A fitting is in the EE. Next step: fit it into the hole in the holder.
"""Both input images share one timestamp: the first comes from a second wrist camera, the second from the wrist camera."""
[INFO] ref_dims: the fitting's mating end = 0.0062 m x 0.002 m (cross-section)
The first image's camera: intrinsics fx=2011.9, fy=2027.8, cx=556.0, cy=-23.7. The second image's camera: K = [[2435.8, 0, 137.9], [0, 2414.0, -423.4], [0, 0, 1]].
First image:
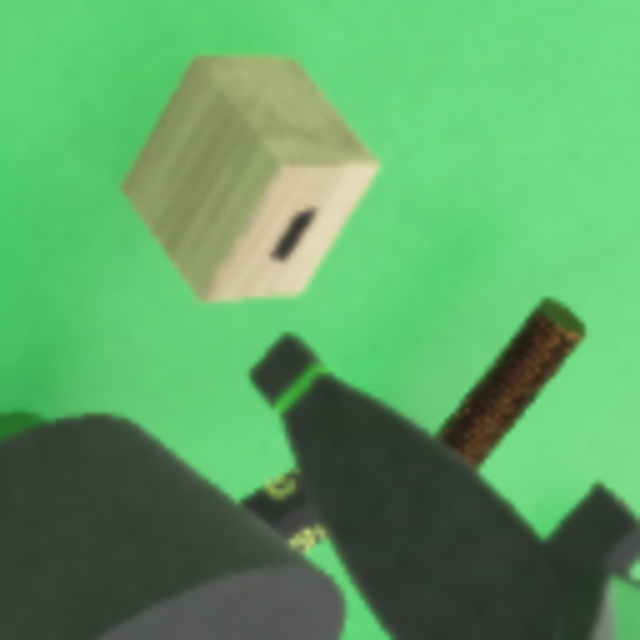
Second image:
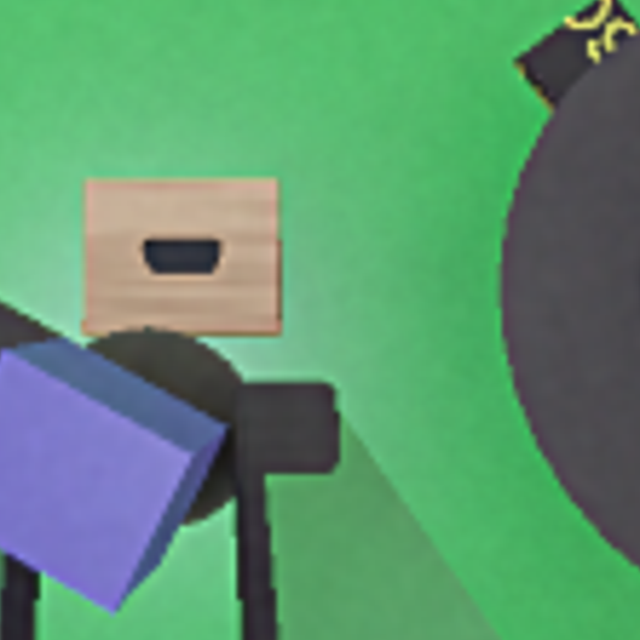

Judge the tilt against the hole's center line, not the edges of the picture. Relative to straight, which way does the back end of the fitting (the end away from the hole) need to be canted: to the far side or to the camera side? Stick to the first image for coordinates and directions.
Far side
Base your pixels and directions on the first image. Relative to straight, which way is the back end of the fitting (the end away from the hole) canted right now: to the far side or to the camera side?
Camera side
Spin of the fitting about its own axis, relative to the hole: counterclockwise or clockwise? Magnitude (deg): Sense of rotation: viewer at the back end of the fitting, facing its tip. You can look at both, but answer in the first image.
28 degrees clockwise
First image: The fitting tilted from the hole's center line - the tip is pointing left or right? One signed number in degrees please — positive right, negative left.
-4
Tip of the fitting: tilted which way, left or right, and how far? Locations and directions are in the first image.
4° to the left
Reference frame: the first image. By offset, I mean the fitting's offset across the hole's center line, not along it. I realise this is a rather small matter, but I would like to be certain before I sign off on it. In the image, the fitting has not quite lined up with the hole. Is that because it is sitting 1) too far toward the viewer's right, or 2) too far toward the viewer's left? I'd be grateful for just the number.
2
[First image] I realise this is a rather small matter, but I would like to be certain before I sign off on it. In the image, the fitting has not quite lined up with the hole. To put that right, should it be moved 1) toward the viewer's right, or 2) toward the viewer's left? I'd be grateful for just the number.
1
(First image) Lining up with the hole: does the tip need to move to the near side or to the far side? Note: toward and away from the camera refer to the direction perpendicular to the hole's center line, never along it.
far side
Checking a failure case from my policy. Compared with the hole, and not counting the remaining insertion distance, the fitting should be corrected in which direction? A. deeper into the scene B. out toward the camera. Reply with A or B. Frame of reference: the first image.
A
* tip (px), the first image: (270, 355)
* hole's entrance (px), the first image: (292, 235)
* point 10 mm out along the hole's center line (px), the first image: (346, 306)
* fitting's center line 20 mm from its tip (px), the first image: (396, 504)
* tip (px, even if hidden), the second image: (197, 401)
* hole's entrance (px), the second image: (182, 256)
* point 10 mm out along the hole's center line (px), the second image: (184, 251)
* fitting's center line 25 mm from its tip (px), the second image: (163, 420)
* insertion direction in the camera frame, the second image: [0.00, 0.31, 0.95]
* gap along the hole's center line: 1.40 cm
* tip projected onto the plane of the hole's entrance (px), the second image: (193, 399)
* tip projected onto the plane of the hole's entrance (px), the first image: (194, 248)
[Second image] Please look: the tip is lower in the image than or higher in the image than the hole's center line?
lower
